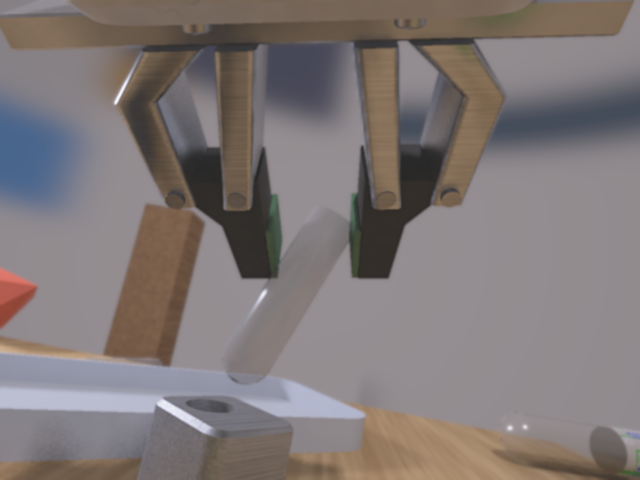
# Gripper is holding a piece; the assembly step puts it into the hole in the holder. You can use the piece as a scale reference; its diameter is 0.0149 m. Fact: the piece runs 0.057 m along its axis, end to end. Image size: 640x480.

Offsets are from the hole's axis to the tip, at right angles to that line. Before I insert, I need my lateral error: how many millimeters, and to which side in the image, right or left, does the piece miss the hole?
5.0 mm, right
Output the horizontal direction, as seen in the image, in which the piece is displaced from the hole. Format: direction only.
right
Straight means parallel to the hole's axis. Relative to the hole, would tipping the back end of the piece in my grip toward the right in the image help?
No
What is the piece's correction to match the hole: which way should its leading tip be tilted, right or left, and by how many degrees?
Right, 21 degrees
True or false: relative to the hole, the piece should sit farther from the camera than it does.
True
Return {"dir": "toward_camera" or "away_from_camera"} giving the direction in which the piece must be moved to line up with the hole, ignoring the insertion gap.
{"dir": "away_from_camera"}
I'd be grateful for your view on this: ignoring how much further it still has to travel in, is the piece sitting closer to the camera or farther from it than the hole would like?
closer
